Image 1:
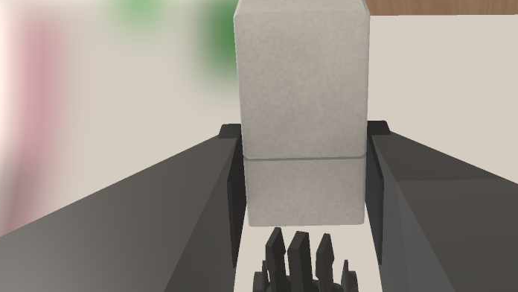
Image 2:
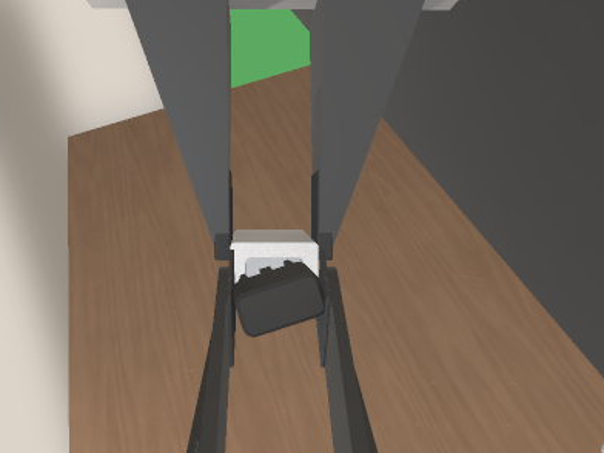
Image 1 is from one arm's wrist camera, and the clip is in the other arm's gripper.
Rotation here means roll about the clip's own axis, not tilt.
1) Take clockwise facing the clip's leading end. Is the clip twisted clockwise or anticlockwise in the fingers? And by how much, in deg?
17.4° clockwise
